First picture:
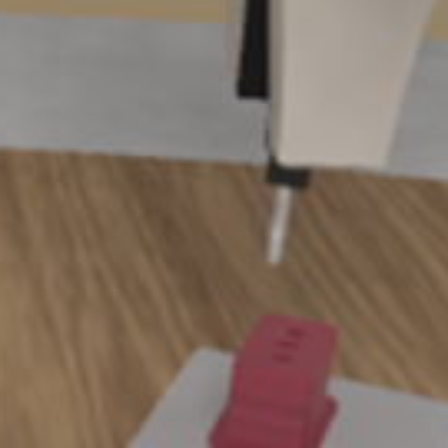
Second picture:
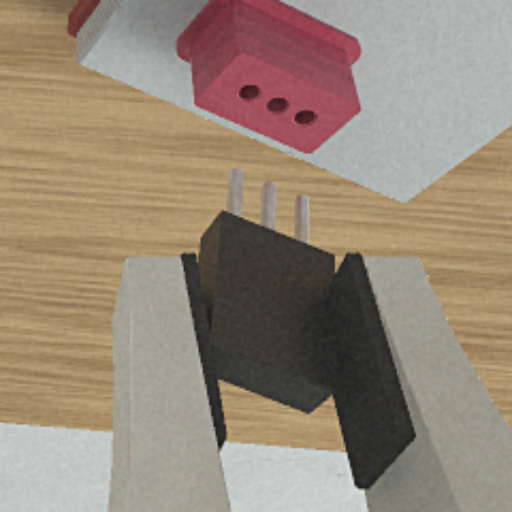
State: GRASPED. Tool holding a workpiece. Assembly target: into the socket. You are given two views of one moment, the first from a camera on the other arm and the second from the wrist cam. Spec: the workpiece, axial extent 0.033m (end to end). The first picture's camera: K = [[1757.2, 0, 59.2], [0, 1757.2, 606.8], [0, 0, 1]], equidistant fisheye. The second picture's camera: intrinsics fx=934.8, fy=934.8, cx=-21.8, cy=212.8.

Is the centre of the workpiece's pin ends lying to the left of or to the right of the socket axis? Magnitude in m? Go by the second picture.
0.0028 m left

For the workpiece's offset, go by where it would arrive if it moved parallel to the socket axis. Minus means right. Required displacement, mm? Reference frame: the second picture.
-2.8 mm
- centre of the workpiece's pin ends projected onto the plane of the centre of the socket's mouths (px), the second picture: (260, 123)

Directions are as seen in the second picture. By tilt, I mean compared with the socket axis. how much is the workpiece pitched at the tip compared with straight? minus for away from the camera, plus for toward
-7.0°

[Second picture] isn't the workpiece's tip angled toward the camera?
no
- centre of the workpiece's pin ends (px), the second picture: (269, 186)
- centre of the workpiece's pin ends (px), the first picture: (273, 257)

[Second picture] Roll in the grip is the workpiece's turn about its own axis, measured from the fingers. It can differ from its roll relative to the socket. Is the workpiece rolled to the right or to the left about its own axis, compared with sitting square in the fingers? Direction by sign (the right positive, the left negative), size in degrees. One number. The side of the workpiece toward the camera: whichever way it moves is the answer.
16.7

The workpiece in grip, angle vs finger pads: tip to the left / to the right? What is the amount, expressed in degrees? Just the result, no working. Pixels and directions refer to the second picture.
13.9° right

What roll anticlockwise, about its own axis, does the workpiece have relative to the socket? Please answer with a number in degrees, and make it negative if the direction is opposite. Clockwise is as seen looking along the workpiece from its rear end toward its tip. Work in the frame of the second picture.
9.4

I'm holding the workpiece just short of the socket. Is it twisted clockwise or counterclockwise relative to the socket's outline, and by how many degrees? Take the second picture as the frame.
Counterclockwise, 9.4 degrees.
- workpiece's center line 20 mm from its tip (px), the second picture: (264, 294)
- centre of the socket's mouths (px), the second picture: (277, 106)
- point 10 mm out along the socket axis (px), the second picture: (285, 156)
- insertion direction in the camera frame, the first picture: [-0.09, 0.85, 0.52]
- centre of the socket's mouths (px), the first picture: (287, 343)
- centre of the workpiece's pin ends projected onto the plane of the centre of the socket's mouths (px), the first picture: (260, 337)
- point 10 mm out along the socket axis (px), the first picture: (297, 279)
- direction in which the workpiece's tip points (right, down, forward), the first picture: [-0.14, 0.92, 0.37]

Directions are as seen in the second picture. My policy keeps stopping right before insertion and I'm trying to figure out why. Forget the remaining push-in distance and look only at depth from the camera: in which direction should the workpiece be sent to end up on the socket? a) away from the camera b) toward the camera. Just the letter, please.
b

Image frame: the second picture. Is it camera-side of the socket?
No.

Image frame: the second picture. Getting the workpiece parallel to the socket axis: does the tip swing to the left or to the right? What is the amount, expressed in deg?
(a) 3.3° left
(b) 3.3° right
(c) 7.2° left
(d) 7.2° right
c
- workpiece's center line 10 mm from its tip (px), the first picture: (284, 189)

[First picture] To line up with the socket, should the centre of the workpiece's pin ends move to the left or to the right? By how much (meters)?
0.0040 m right
